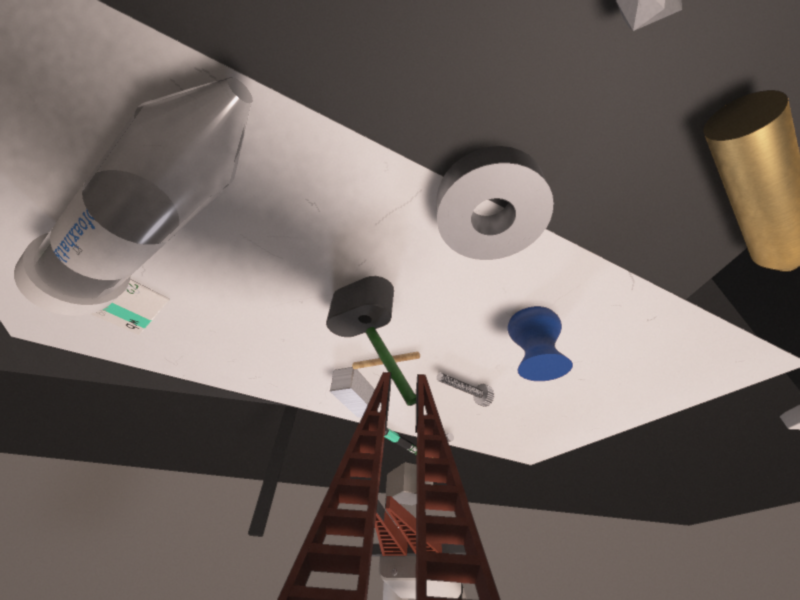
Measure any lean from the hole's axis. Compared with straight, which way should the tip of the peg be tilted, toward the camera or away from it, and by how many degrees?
Toward the camera, 6.2°

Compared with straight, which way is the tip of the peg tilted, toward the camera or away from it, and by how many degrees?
Away from the camera, 6.2°

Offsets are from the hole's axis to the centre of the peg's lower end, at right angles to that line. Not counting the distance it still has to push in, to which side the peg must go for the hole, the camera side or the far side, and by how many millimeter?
To the camera side, 5 mm.

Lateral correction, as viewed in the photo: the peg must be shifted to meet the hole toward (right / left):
Left

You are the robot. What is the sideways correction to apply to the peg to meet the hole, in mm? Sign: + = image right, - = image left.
-3 mm

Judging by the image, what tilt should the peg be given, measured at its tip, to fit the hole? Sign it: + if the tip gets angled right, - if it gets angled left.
30.7°

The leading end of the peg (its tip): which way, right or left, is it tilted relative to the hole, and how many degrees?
Left, 30.7°
